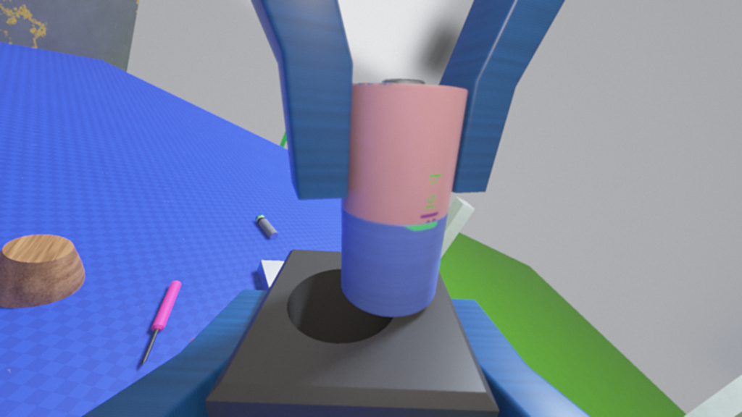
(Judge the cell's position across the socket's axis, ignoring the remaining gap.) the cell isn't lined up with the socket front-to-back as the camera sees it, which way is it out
back, away from the camera

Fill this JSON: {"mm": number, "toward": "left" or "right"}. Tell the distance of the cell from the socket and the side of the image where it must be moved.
{"mm": 11.8, "toward": "left"}

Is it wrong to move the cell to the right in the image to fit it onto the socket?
Yes
